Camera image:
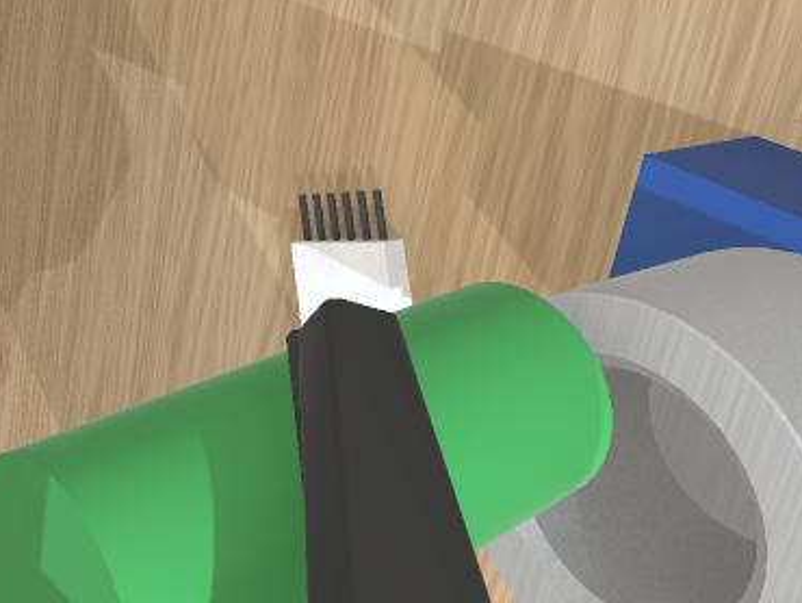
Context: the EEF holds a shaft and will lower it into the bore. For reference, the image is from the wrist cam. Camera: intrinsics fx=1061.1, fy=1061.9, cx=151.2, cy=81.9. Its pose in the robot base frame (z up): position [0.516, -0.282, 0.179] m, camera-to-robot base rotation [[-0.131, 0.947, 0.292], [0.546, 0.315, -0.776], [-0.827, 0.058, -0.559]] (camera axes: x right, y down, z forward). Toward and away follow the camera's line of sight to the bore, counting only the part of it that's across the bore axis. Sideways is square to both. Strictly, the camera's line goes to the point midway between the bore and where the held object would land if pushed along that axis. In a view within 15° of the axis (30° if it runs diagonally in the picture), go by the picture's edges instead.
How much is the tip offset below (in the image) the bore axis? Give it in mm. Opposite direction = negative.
-15.2
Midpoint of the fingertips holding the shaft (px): (258, 409)

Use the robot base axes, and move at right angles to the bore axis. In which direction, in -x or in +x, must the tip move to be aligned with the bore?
+x
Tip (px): (510, 387)

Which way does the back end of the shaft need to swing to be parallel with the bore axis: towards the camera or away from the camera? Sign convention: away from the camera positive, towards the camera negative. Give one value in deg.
1

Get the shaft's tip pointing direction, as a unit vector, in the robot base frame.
[-0.03, -0.07, -1.00]
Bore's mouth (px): (617, 498)
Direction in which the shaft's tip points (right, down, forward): [0.79, -0.11, 0.60]

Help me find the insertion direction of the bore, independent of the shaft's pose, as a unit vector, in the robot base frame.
[0.00, 0.00, -1.00]

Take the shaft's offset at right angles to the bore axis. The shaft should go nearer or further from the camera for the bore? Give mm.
Nearer, 2.1 mm.
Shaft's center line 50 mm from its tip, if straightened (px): (168, 505)

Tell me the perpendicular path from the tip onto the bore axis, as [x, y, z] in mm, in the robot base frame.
[7.9, 13.1, 0.0]
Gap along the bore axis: 5.6 mm
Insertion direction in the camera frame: [0.83, -0.06, 0.56]
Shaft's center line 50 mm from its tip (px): (188, 541)
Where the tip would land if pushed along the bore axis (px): (539, 377)
